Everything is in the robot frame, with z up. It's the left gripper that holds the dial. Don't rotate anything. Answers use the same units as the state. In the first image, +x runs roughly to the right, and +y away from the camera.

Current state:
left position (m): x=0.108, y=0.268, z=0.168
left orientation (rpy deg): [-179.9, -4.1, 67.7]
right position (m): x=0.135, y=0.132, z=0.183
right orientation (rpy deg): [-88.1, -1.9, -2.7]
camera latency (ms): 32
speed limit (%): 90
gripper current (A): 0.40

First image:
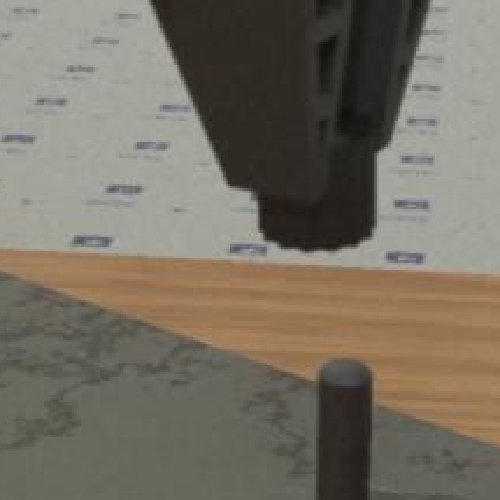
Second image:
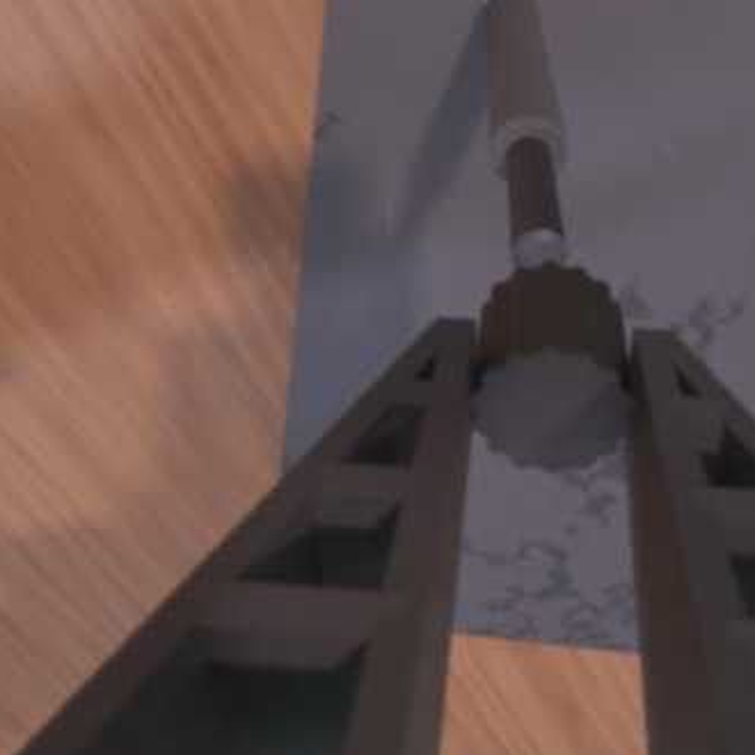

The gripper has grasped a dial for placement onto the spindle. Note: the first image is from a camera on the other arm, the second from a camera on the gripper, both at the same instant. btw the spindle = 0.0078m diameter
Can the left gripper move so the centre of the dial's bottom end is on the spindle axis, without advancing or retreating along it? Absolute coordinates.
x=0.112, y=0.266, z=0.168
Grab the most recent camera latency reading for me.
32 ms
